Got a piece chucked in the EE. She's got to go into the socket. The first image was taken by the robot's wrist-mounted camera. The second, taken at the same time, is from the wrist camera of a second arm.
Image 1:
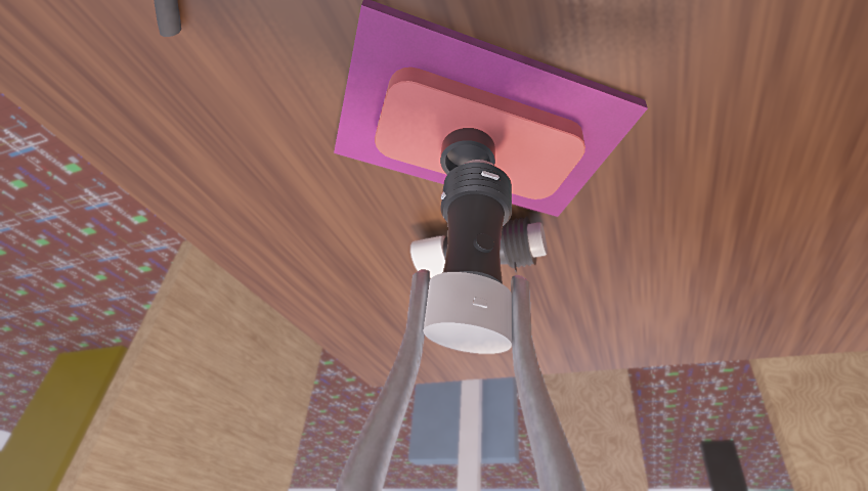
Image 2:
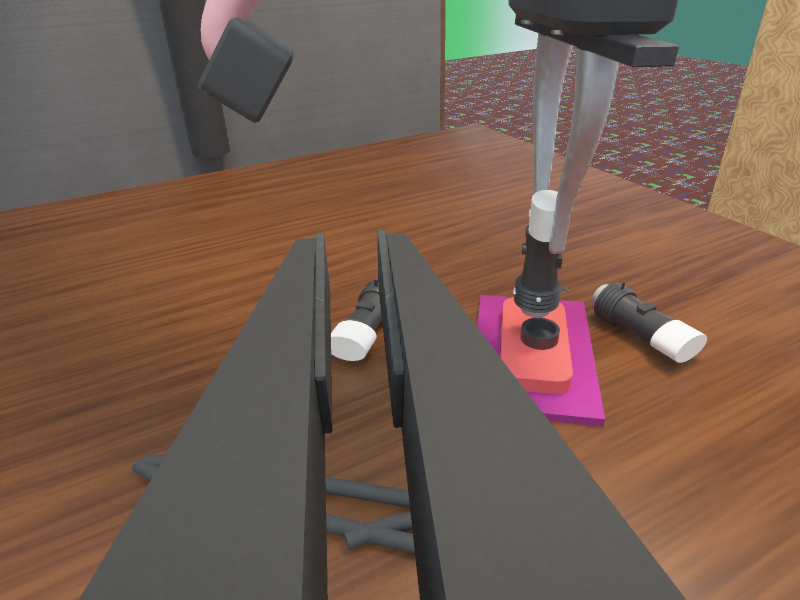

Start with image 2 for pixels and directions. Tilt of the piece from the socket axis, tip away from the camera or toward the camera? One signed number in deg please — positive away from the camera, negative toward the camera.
1
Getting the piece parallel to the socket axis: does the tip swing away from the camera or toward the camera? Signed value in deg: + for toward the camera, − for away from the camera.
1
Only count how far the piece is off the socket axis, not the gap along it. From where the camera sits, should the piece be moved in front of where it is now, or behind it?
in front
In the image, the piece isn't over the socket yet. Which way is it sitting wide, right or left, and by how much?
Left, 3.7 mm
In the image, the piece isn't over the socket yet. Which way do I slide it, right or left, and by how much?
Right, 3.7 mm
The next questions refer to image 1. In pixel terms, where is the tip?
(478, 175)
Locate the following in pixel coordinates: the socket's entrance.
(467, 162)
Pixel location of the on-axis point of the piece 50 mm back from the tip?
(469, 306)
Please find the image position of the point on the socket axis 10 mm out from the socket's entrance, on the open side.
(466, 182)
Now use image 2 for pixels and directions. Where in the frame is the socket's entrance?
(540, 327)
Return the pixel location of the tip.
(535, 309)
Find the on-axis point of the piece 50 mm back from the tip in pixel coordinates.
(546, 219)
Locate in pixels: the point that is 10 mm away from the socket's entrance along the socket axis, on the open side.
(542, 311)
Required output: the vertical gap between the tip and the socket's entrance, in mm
9.0 mm
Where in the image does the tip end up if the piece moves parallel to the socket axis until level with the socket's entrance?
(533, 324)
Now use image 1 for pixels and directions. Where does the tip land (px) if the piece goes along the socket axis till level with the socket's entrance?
(478, 157)
